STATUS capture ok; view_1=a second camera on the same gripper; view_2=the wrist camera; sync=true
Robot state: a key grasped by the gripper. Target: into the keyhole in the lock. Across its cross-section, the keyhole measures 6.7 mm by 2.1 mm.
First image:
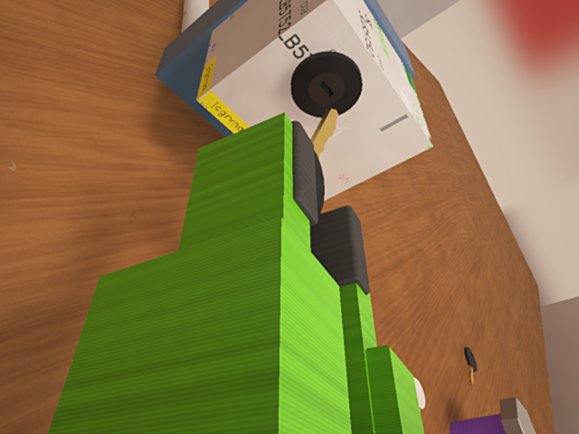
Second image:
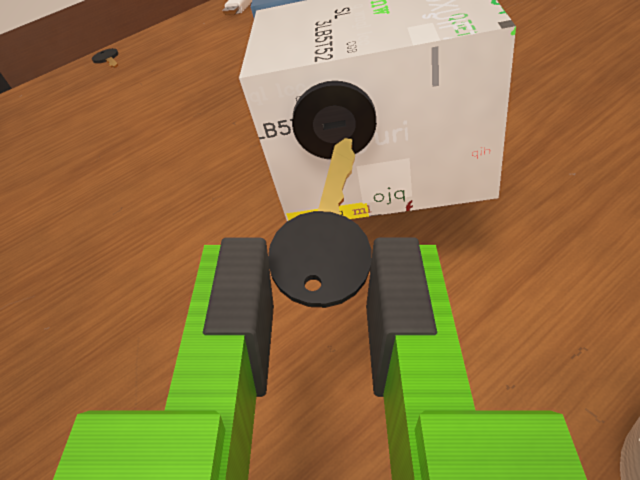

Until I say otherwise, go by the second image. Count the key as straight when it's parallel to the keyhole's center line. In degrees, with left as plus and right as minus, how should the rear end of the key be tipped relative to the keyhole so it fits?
-14°
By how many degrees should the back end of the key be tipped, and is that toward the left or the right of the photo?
14°, toward the right.
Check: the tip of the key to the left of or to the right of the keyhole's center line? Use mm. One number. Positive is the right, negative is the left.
3.7
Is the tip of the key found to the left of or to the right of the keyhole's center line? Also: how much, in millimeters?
right, 3.7 mm
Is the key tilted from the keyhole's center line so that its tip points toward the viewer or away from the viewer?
toward
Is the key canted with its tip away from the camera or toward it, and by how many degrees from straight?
Tip toward the camera, 15°
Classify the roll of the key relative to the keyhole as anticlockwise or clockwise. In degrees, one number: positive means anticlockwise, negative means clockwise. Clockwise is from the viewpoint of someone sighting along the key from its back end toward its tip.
-11
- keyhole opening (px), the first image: (326, 88)
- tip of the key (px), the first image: (334, 113)
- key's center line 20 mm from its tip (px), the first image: (317, 147)
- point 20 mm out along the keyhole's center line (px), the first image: (330, 125)
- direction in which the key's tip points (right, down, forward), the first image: [0.34, -0.68, 0.65]
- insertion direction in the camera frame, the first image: [0.00, -0.77, 0.64]
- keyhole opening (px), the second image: (334, 124)
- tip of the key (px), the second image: (348, 141)
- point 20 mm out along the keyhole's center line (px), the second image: (336, 166)
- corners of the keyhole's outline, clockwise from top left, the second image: (322, 123), (345, 119), (346, 126), (323, 129)
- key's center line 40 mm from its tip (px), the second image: (316, 270)
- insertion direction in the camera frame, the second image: [0.00, -0.71, 0.70]
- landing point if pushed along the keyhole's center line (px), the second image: (347, 122)
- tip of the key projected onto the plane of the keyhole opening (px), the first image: (333, 96)
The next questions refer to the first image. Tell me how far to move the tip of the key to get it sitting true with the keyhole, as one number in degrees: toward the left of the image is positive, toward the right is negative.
19°
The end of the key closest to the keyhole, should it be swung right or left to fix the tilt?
It should be swung left.
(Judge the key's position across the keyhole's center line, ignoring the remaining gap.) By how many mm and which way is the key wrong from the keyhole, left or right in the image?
2.0 mm right
